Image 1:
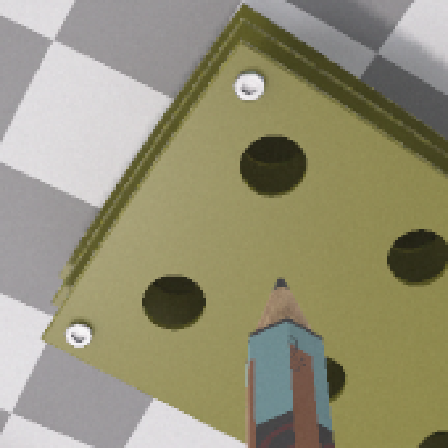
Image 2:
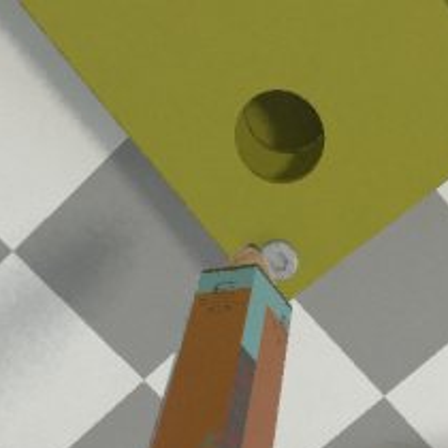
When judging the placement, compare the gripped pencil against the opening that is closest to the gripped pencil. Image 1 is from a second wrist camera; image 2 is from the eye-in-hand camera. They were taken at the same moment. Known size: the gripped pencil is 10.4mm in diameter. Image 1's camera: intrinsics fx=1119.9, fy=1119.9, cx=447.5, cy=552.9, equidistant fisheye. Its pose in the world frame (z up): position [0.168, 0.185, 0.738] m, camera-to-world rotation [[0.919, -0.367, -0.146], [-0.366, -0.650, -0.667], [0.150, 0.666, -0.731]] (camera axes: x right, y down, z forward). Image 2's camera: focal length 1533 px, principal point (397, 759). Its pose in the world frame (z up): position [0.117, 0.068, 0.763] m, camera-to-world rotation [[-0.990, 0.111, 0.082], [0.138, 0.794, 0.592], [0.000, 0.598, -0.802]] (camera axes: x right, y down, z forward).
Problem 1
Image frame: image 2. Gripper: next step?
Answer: It's lined up and straight, so guide it straight in.
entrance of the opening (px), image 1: (273, 166)
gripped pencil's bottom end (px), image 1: (280, 281)
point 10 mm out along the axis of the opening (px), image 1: (274, 189)
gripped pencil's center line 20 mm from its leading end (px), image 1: (284, 357)
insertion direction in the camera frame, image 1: [-0.15, -0.67, 0.73]
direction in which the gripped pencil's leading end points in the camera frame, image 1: [-0.14, -0.67, 0.73]
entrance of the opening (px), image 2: (279, 137)
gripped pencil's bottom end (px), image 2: (252, 247)
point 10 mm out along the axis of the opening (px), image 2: (274, 159)
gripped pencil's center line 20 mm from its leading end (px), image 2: (237, 317)
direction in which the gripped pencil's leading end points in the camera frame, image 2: [-0.01, -0.60, 0.80]
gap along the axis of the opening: 42 mm
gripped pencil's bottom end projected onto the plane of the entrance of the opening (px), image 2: (277, 137)
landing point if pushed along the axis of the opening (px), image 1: (274, 165)

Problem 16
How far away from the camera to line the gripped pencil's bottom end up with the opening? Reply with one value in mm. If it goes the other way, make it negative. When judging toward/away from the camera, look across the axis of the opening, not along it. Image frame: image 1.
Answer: 0

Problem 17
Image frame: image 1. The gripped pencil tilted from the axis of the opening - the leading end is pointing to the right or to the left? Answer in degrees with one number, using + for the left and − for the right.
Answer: 0
